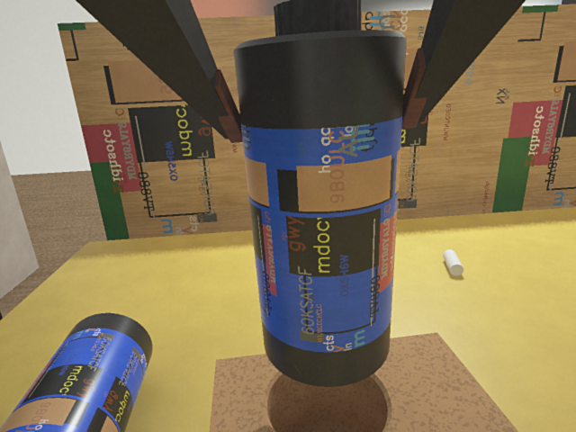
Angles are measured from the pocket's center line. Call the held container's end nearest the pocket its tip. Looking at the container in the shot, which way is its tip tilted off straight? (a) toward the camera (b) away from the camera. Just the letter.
b

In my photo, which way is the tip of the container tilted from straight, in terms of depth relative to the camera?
Away from the camera

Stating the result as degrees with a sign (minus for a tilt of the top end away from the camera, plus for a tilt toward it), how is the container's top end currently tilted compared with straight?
+2°
